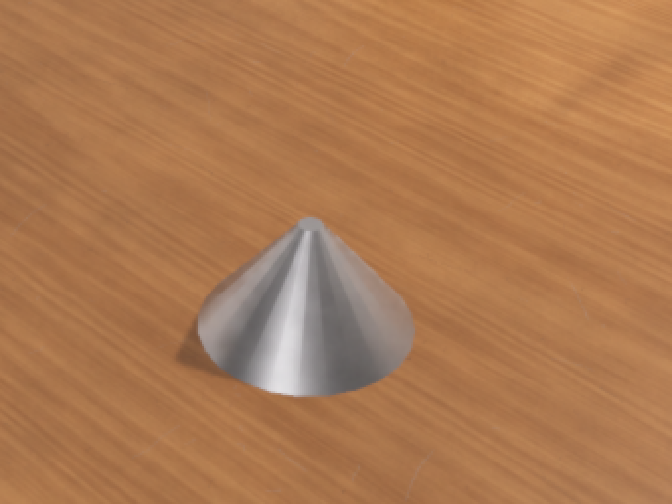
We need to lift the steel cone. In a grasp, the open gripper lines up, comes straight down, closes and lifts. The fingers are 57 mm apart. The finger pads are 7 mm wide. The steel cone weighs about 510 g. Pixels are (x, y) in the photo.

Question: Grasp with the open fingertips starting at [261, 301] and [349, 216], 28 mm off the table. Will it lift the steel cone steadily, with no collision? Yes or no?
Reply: No
